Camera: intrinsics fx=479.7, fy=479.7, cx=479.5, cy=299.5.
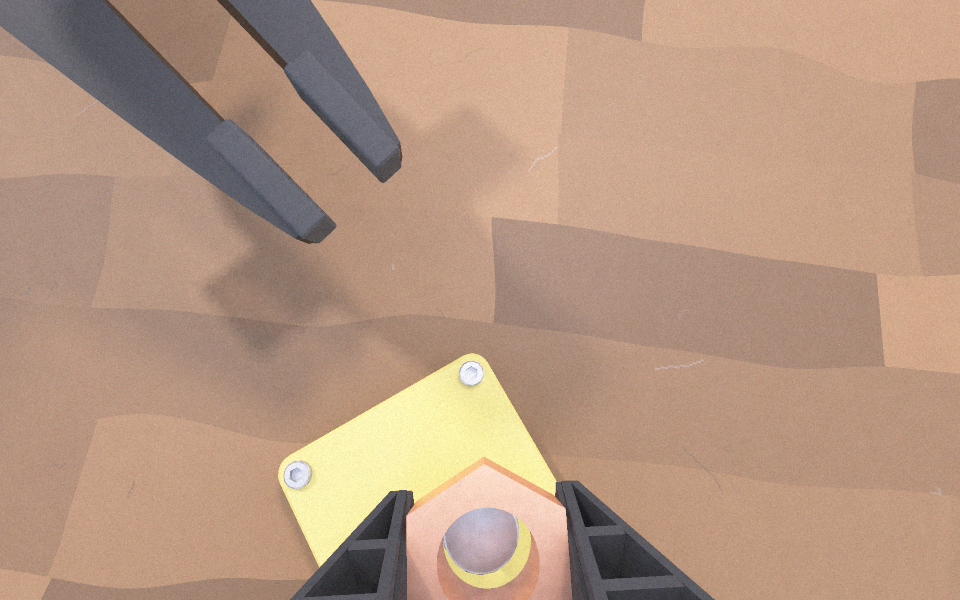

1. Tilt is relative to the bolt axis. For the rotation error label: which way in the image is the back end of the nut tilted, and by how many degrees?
Left, 2°

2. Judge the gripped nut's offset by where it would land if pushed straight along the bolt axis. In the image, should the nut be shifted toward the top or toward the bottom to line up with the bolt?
Toward the bottom

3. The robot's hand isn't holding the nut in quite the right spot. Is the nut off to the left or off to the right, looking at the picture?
It's off to the right.
